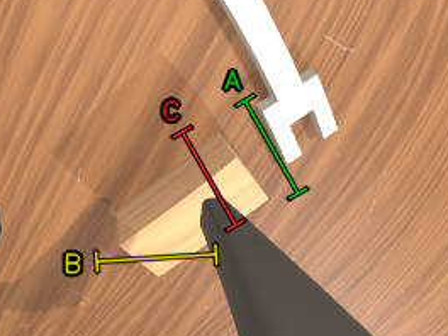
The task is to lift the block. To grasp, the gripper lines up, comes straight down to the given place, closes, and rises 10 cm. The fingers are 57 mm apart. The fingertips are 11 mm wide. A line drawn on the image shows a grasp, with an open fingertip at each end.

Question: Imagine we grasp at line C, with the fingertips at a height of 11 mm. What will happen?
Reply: It's held firmly, and lifts cleanly.
